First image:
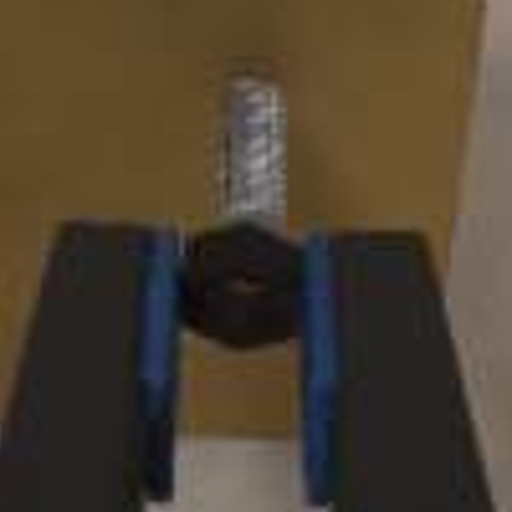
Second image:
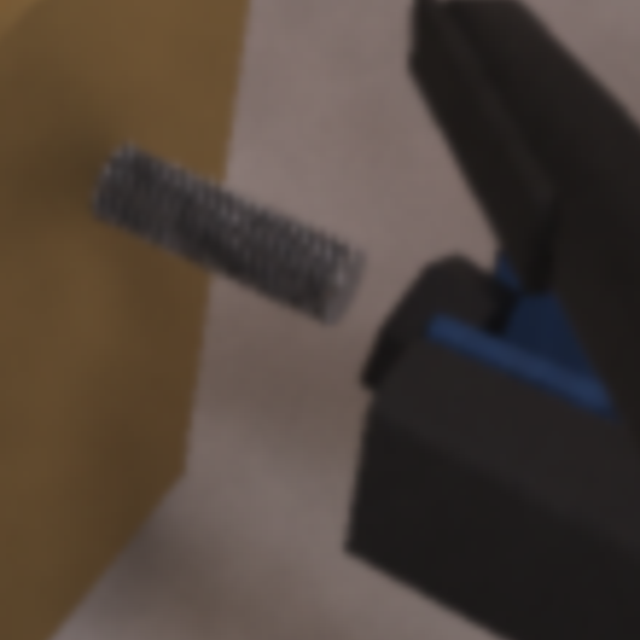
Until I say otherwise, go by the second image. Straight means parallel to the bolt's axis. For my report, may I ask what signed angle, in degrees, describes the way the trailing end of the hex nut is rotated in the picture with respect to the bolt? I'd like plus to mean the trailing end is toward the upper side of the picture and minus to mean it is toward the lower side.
-10°
